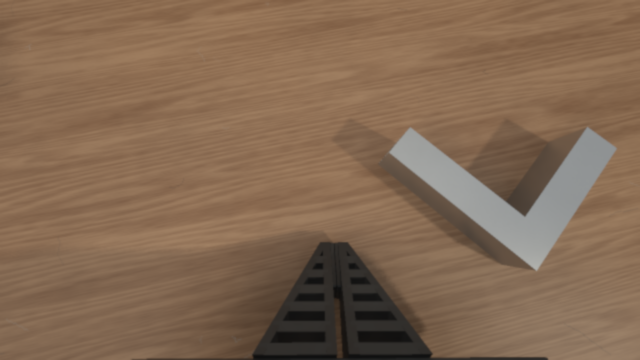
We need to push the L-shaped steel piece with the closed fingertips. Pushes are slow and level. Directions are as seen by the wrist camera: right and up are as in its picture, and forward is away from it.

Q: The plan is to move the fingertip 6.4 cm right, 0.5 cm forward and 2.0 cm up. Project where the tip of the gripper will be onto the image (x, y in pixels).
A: (463, 206)

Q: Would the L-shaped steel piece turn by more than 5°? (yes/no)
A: no
